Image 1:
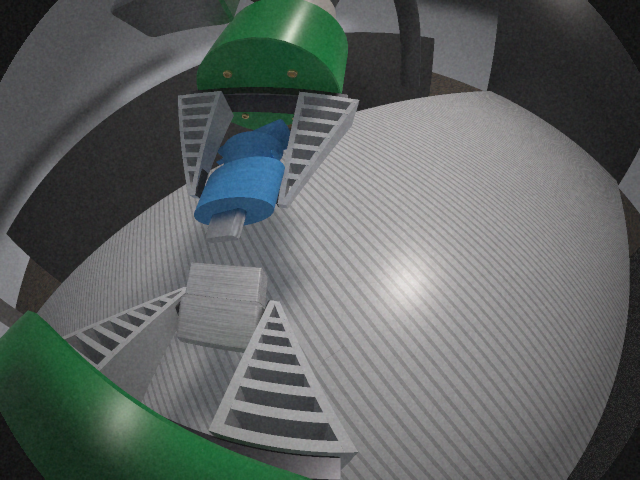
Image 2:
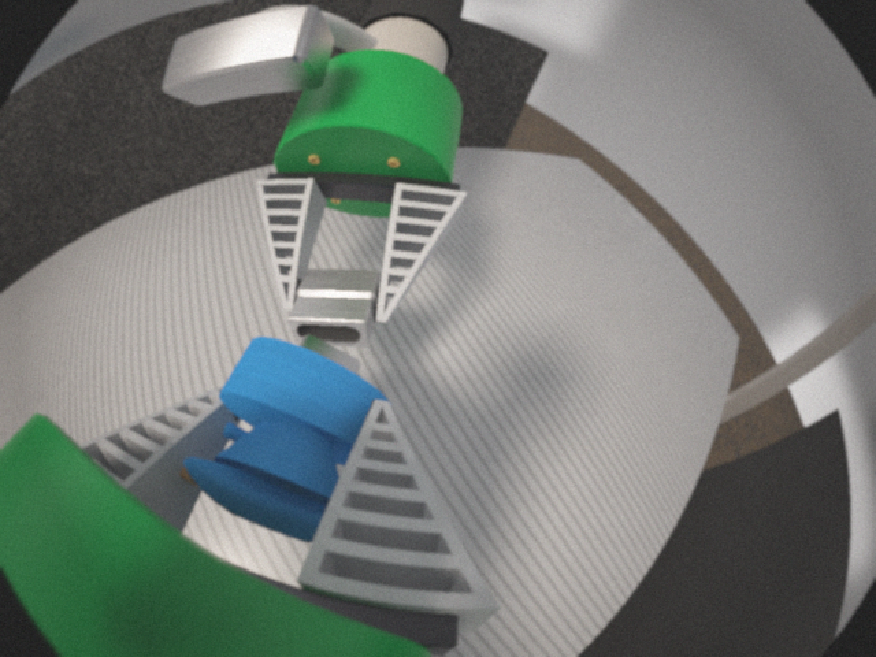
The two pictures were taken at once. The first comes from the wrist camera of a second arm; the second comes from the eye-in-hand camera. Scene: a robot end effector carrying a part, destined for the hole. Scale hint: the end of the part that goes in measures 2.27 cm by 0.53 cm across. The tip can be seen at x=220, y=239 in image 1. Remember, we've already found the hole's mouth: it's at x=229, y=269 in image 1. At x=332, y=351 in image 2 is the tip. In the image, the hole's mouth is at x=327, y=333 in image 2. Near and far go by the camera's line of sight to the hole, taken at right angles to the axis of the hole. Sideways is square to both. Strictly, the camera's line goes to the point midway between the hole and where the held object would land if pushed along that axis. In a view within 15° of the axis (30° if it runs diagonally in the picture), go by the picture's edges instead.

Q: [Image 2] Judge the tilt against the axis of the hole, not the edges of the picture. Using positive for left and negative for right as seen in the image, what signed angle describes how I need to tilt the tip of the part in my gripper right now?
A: 6°

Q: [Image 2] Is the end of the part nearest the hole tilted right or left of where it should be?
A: right

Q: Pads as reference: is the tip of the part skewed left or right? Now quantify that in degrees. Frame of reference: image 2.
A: 0°

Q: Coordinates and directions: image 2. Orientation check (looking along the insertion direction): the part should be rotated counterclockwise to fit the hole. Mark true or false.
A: True

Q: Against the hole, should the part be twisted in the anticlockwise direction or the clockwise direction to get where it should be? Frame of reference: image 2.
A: anticlockwise

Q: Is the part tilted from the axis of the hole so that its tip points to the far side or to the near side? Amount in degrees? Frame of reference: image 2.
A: 0°

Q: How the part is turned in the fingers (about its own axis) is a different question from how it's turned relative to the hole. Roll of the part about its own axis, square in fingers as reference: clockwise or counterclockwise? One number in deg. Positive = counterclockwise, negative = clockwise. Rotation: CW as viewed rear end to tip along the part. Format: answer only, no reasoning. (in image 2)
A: -30

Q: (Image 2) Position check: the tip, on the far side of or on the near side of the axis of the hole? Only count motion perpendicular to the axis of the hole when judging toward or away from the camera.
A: near side

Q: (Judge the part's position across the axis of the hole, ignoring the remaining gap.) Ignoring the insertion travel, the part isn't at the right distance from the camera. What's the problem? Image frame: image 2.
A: It's too close to the camera.

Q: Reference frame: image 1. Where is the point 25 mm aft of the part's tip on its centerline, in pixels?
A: x=236, y=191

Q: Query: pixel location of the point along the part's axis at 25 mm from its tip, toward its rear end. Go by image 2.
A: x=307, y=410

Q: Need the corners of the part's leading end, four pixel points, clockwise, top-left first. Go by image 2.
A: x=307, y=332, x=361, y=360, x=356, y=368, x=303, y=341

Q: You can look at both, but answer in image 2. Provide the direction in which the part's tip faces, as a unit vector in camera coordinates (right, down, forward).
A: [0.07, -0.68, 0.73]

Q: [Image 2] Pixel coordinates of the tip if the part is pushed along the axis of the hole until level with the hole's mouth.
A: x=339, y=326

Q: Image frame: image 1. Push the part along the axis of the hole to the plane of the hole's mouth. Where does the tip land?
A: x=215, y=266

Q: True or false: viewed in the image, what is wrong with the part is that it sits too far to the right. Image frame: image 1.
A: False

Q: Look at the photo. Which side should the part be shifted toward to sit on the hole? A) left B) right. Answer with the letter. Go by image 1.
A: B

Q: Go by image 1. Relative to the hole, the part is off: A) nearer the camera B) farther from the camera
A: A

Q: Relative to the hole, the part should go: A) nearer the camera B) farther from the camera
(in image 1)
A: B
